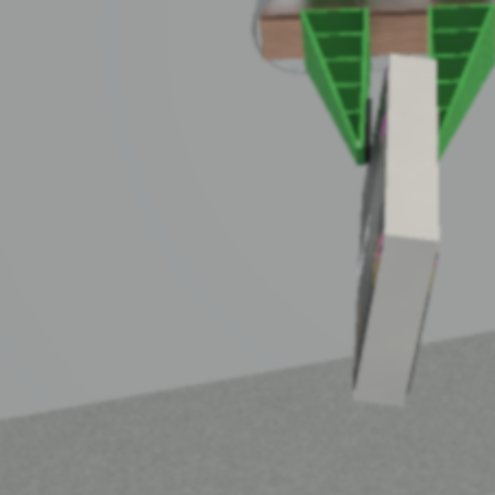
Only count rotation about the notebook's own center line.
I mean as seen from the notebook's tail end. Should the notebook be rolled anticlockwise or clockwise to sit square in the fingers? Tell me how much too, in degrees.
Clockwise, 12°
